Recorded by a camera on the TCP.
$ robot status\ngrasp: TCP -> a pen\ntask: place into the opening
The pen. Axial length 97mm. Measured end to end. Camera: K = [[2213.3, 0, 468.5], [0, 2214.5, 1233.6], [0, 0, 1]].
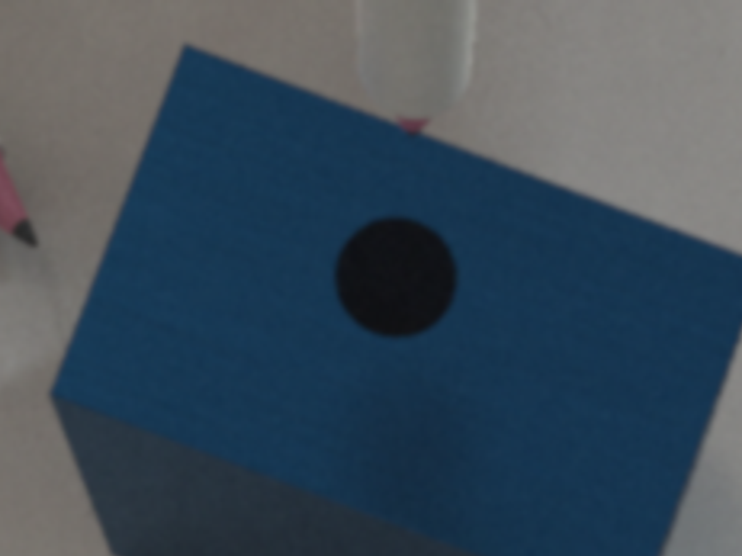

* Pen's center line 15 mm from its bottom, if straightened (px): (413, 45)
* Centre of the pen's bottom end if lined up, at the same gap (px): (394, 128)
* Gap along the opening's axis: 31.9 mm
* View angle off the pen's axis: 26.5 degrees
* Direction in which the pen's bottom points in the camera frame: [-0.04, 0.00, 1.00]
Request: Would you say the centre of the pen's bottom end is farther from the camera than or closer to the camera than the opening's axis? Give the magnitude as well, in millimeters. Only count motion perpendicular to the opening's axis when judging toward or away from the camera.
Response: 0.3 mm closer
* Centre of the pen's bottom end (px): (413, 131)
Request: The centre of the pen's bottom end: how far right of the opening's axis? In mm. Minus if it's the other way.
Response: 1.8
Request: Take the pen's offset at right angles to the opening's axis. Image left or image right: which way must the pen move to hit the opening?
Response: Image left
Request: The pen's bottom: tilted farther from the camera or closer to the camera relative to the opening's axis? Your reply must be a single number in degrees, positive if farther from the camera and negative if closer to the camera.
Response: 2.1
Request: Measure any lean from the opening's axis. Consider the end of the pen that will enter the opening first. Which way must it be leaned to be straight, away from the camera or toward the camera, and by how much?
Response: Toward the camera, 2.1°
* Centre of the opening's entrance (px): (395, 277)
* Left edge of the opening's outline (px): (334, 276)
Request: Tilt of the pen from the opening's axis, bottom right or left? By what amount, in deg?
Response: 0.5 degrees left
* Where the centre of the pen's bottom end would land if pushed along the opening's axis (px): (412, 280)
